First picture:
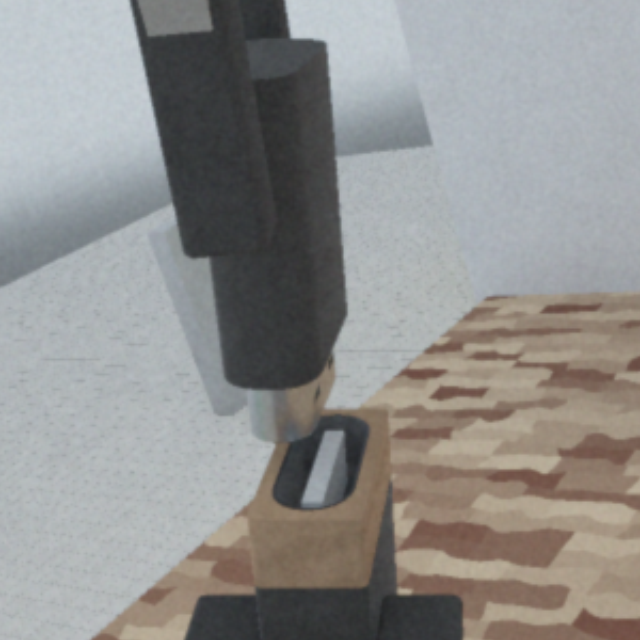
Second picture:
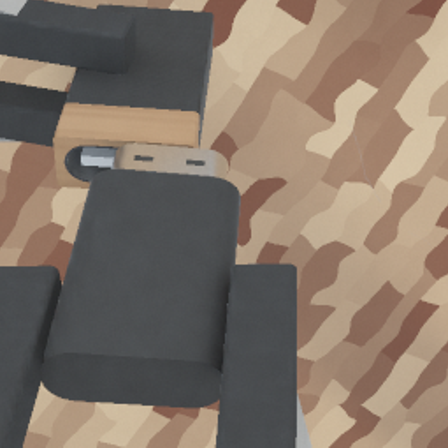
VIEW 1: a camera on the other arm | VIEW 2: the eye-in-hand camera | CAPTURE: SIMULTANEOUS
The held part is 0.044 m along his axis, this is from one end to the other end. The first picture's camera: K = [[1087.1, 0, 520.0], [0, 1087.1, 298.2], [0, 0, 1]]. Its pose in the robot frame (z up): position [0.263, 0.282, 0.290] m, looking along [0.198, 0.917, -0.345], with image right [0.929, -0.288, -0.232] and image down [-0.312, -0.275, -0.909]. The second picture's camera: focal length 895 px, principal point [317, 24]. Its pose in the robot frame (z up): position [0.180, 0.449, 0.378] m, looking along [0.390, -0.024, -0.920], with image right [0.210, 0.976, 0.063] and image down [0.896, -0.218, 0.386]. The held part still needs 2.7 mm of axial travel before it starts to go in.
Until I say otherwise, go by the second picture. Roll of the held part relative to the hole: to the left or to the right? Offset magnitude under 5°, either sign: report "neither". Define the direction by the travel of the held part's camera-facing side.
neither
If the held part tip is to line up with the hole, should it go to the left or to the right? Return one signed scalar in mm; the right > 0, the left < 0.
-8
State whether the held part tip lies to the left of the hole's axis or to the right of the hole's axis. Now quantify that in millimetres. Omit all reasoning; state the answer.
Right, 8 mm
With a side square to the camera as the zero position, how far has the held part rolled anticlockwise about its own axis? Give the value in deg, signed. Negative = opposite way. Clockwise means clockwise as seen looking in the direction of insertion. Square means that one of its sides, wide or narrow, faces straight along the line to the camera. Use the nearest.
5
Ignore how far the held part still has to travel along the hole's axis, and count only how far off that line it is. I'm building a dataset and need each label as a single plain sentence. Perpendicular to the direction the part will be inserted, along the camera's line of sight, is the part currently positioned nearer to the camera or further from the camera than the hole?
It is positioned nearer to the camera.
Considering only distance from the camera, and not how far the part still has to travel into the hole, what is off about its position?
It is too close to the camera
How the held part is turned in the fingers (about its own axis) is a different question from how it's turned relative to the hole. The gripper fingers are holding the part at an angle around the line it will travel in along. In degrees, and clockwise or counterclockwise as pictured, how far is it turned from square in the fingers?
7 degrees, clockwise
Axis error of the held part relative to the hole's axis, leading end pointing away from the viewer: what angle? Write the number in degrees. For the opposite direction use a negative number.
0
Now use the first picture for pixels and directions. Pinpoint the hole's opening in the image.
[323, 458]
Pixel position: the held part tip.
[295, 403]
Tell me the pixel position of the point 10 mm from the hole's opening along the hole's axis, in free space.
[317, 385]
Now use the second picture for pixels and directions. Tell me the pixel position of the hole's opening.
[124, 166]
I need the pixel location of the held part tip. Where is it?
[171, 161]
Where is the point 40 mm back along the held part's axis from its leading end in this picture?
[137, 357]
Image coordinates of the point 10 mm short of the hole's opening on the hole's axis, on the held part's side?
[115, 207]
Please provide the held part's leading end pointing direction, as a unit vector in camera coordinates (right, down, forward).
[-0.01, -0.58, 0.81]
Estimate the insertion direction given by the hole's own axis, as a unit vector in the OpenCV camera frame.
[-0.01, -0.59, 0.81]
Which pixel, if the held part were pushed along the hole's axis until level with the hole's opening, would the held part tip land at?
[173, 150]
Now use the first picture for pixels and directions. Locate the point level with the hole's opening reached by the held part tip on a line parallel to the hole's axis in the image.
[297, 422]
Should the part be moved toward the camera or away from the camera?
toward the camera
